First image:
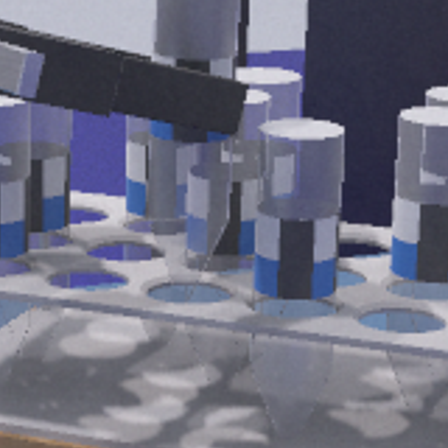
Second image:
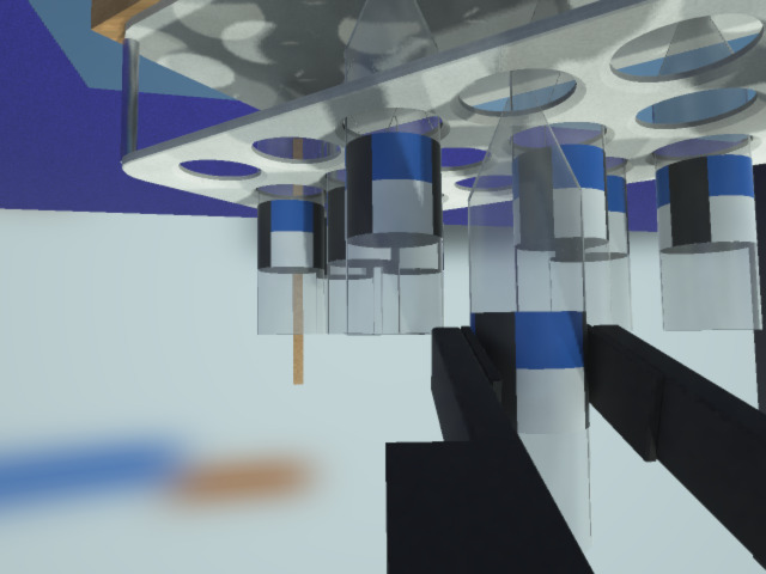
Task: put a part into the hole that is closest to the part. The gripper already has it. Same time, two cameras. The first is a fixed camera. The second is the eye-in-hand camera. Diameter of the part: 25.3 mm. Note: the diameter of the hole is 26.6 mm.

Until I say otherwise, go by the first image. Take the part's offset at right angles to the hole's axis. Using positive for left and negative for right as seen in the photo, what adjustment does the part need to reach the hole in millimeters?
-1.4 mm
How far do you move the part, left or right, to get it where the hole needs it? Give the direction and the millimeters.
1.4 mm right
